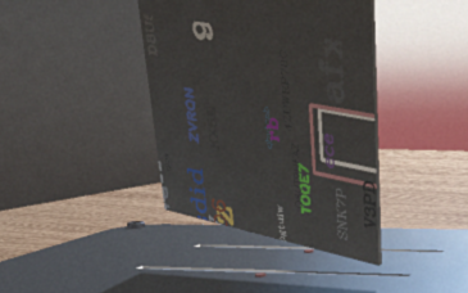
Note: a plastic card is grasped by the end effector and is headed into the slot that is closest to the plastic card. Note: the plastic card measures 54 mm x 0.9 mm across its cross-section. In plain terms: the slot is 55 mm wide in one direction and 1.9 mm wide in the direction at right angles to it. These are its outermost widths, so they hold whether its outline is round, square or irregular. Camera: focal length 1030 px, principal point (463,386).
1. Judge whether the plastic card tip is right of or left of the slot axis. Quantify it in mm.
Left, 0.1 mm
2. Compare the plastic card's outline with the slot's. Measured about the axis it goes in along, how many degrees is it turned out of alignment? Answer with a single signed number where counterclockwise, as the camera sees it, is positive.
-19 degrees
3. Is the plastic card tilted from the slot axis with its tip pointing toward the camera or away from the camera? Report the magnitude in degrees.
Away, 10°
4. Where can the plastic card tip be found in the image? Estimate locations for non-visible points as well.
(266,235)
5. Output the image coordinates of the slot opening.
(269,271)
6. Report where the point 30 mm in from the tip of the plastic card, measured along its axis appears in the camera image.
(252,71)
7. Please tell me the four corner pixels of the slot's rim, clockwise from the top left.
(140,268), (145,266), (406,274), (403,276)
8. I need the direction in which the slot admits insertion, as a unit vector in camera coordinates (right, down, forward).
[0.02, 0.95, 0.31]
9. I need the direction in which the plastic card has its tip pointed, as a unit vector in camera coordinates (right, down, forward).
[-0.01, 0.88, 0.47]
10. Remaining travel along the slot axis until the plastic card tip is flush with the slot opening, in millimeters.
6.7 mm
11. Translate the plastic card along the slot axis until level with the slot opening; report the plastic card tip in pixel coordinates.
(269,271)
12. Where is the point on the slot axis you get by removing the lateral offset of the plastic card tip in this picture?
(266,236)
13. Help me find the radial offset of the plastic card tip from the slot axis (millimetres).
0.2 mm
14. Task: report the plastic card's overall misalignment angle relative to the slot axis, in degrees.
10°
